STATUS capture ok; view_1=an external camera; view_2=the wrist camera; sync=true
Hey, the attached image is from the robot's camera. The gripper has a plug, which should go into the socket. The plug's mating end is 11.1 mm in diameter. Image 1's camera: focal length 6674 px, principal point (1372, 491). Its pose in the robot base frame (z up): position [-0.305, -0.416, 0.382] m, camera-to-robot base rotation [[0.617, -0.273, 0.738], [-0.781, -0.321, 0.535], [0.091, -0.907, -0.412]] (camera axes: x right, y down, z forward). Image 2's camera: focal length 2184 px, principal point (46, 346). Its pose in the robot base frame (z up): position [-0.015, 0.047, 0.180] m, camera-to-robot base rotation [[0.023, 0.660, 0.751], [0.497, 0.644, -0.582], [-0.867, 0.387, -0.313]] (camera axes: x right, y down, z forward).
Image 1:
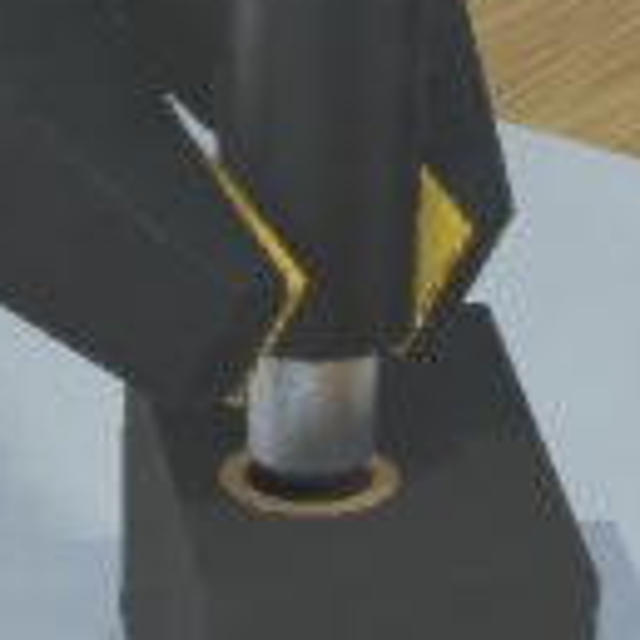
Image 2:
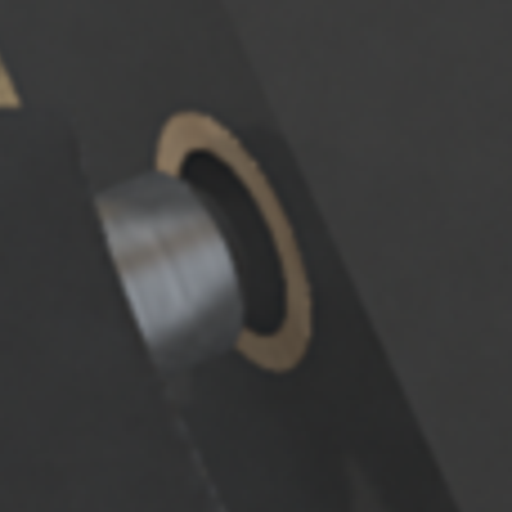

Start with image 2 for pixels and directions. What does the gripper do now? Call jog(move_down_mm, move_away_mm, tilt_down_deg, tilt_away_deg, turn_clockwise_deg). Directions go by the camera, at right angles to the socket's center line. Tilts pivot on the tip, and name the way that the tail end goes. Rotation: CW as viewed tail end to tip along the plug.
jog(0.0, 0.0, 0, 0, 0)
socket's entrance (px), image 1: (309, 476)
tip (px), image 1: (309, 464)
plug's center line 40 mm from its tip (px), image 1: (322, 44)
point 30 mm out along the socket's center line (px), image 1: (317, 164)
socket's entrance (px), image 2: (231, 243)
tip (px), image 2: (213, 250)
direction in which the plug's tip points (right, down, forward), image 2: [0.87, -0.38, 0.31]
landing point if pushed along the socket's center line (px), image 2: (231, 243)
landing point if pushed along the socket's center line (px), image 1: (309, 476)
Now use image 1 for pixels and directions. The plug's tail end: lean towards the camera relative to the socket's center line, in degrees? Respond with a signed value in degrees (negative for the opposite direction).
0
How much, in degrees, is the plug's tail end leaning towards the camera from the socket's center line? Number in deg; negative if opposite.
0
